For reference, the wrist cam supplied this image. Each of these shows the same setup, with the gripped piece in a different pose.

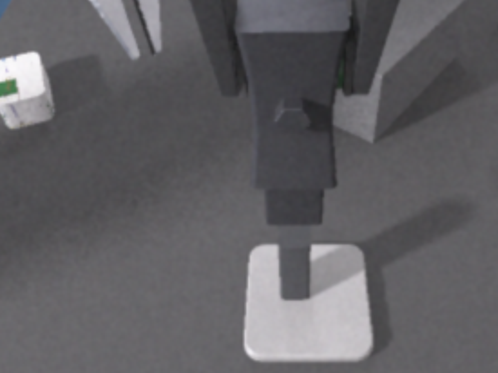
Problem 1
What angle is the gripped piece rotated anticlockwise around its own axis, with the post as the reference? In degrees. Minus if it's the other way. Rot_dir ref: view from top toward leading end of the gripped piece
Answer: 0

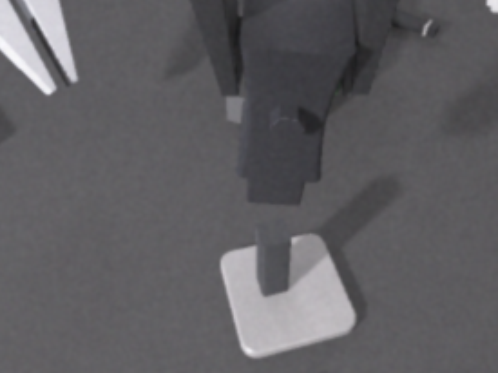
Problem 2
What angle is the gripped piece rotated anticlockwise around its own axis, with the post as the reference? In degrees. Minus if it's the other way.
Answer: -17
